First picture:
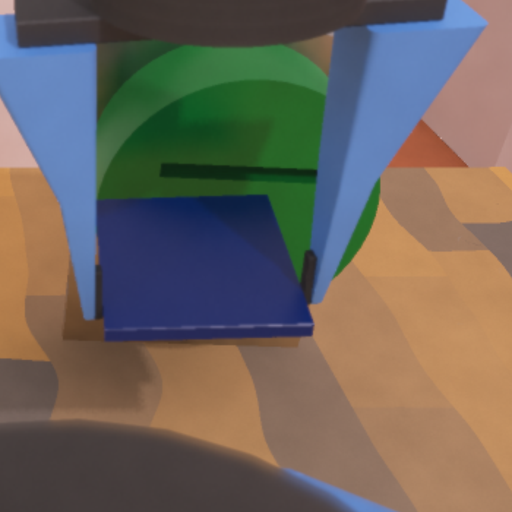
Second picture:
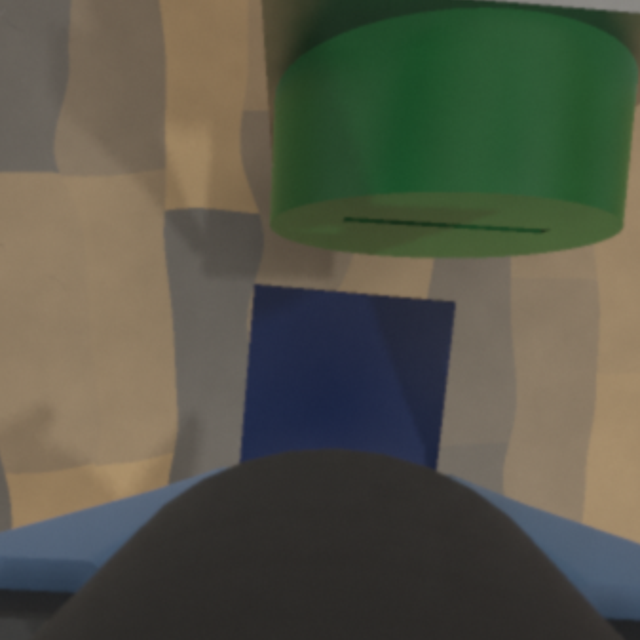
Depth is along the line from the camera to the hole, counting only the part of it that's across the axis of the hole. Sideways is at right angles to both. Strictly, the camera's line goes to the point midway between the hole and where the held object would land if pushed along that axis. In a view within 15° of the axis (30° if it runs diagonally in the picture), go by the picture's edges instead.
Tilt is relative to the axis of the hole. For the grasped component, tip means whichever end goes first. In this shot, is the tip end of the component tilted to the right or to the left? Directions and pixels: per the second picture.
It's tilted to the right.
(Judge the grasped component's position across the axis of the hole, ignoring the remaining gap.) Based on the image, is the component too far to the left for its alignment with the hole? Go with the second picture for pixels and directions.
Yes
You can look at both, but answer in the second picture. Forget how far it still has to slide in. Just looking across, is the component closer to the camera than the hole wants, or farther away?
closer
